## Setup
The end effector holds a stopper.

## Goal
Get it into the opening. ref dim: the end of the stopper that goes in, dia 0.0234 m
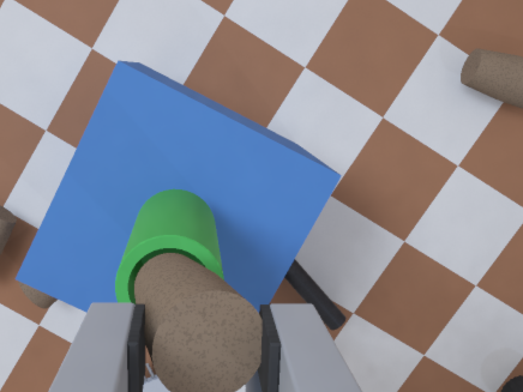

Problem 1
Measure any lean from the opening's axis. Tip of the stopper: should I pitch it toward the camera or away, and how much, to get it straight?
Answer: Toward, 2°
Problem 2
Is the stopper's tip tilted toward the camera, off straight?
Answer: No.
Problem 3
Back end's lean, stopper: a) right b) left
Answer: a
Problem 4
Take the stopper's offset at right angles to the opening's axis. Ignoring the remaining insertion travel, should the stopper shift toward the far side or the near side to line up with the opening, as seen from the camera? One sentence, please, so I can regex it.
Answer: It should shift toward the far side.
